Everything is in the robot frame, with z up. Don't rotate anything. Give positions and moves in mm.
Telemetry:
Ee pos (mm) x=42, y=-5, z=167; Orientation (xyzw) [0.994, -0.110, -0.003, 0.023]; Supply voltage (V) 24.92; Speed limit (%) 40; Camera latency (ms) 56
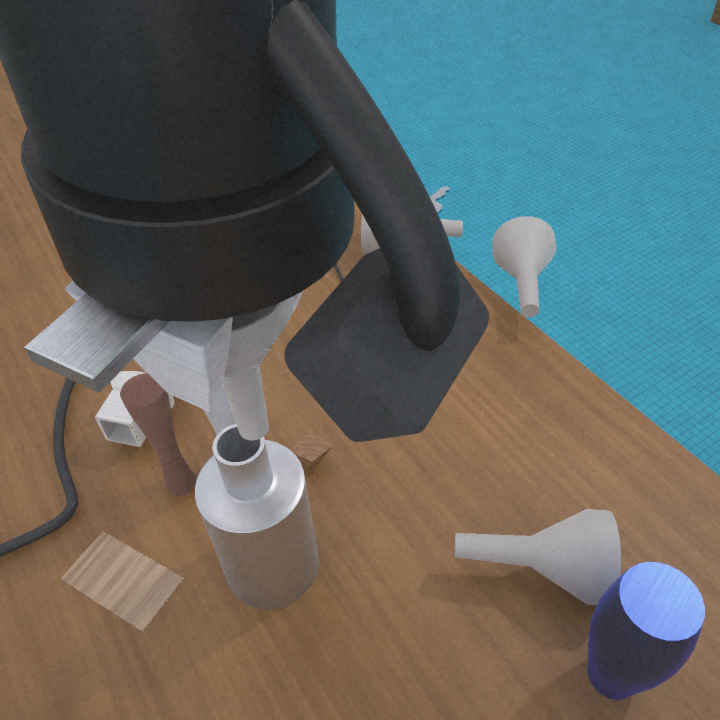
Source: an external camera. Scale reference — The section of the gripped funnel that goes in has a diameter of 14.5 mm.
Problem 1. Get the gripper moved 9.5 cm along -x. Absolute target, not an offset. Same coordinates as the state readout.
x=-53, y=-5, z=167
